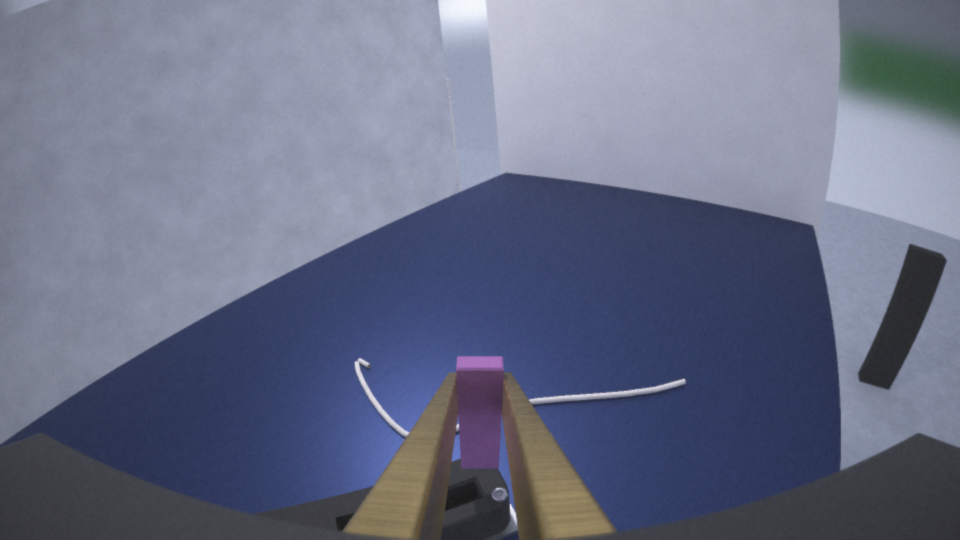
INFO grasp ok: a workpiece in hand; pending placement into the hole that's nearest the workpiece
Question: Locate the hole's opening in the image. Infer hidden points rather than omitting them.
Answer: [459, 494]
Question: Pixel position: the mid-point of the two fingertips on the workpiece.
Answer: [480, 392]
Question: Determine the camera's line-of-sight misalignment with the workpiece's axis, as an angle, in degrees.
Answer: 36°
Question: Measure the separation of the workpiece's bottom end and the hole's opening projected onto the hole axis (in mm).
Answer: 15.5 mm
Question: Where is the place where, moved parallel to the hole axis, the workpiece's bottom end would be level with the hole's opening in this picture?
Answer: [483, 481]
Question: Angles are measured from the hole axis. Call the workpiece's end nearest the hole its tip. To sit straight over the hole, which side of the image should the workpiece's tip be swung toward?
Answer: Right
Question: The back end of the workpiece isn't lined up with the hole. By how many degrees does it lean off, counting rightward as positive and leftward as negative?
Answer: +5°
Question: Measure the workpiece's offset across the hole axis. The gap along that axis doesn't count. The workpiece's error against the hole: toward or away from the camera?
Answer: Away
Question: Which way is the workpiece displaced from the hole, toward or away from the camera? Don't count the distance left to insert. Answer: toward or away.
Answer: away
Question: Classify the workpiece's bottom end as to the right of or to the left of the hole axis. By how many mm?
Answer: Right, 11.7 mm
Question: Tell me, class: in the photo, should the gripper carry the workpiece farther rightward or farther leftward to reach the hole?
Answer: It should carry it farther leftward.
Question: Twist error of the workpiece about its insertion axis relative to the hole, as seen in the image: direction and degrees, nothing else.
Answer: clockwise 22°
